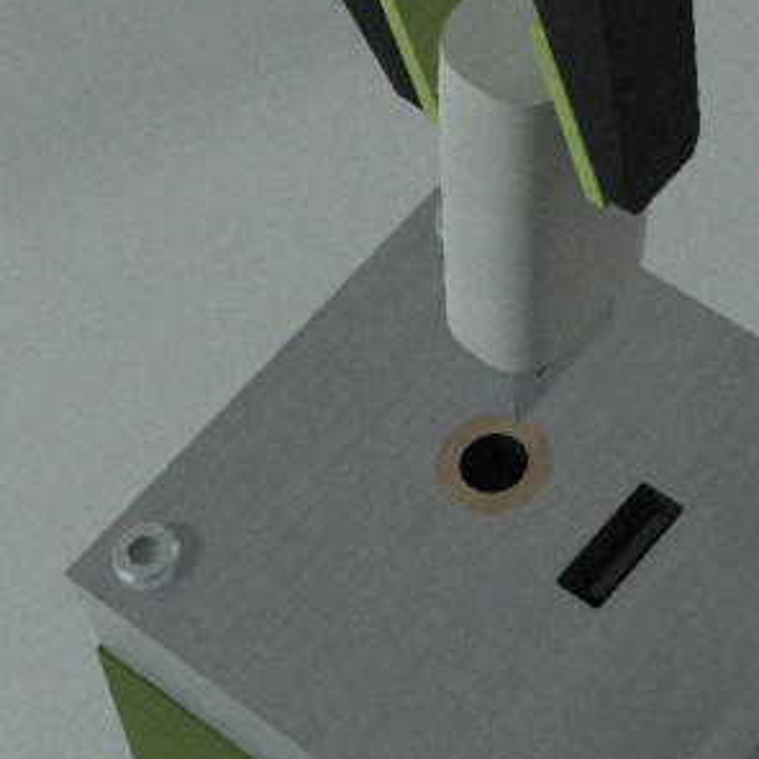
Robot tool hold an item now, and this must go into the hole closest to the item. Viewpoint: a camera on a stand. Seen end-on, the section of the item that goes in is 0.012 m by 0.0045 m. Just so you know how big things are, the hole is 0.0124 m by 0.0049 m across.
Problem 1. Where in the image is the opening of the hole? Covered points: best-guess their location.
(620, 545)

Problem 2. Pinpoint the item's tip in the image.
(544, 355)

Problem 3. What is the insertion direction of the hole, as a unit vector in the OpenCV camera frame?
[0.12, 0.56, 0.82]

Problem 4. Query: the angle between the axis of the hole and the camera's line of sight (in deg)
30.4°

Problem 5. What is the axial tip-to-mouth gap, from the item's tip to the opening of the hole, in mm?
33.5 mm

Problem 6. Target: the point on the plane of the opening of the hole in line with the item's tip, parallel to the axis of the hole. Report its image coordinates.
(597, 568)

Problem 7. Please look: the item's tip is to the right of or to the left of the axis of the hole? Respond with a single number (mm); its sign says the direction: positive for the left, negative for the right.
2.4

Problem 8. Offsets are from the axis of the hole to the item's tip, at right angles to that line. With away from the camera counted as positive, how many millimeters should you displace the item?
1.7 mm

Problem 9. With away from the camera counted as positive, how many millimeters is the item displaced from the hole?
-1.7 mm

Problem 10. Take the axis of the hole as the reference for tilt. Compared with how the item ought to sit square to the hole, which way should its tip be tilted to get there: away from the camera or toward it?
Toward it
